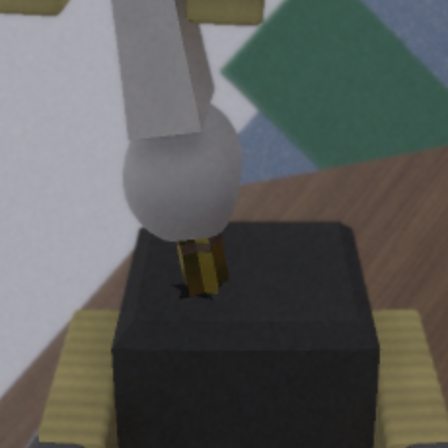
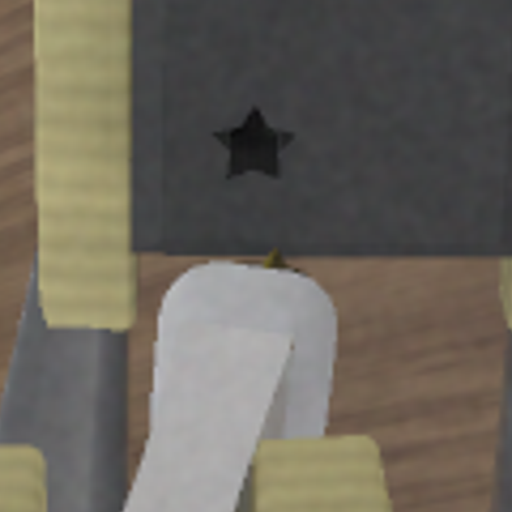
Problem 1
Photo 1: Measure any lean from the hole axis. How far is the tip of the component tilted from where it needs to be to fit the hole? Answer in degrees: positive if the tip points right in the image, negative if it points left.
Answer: +9°
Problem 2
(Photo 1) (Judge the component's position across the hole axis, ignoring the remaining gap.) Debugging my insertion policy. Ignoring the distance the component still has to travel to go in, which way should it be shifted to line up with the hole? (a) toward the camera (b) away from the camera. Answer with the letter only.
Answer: b
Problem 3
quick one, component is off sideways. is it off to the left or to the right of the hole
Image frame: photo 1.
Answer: to the right
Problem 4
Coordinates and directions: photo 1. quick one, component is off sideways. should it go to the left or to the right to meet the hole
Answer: to the left
